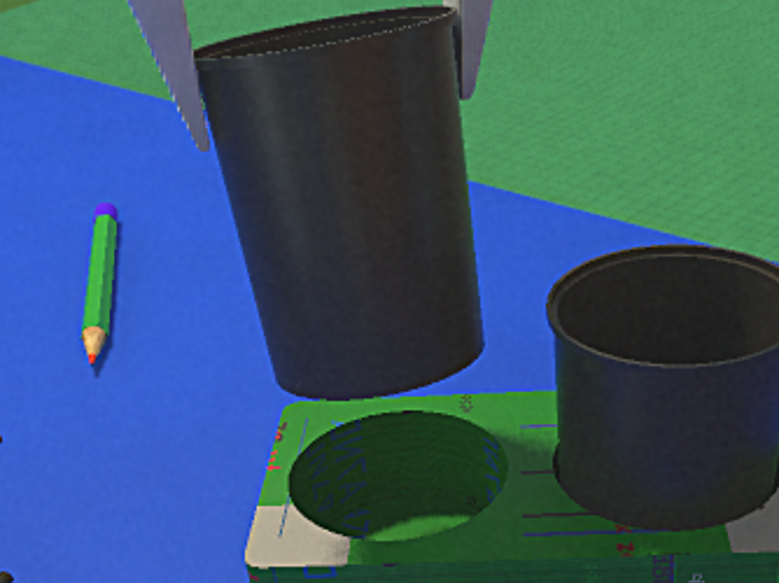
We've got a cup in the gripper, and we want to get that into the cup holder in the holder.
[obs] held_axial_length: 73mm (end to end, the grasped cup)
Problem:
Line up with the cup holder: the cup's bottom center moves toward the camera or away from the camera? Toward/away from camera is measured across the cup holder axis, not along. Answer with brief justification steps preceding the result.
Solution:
Bottom at (379, 357), cup holder at (397, 471)
Gap along the axis ≈ 29.6 mm
Pushed straight in, it lands at (391, 457)
Its miss has a component of 13.7 px away from the camera
Scale that way ≈ 2.23 px/mm
Offset = 13.7 / 2.23 = 6.1 mm
Answer: toward
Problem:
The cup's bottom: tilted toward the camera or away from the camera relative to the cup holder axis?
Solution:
toward
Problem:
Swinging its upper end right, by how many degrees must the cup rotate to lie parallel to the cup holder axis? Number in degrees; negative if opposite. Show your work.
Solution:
Bottom at (379, 357)
50 mm back along its center line: (340, 144)
If it were straight, that would be at (354, 153)
The difference has a component of 12.9 px left
At about 4.59 px/mm, that's 12.9 / 4.59 = 2.8 mm
Its upper end leans asin(2.8 / 50) = 3° that way, so its bottom points right
Answer: 3
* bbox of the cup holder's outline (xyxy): [287, 410, 507, 540]
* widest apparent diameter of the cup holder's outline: 221 px
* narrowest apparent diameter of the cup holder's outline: 128 px
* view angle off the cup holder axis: 55°
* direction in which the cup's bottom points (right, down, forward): [0.15, 0.86, 0.49]
